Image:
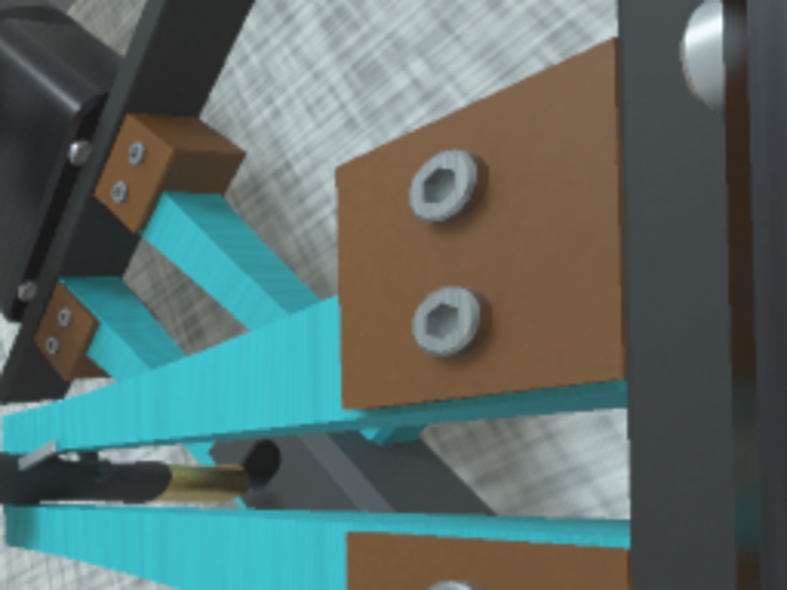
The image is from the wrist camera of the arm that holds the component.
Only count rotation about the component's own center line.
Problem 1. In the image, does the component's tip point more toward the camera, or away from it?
away
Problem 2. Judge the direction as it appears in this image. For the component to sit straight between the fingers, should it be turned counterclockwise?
no
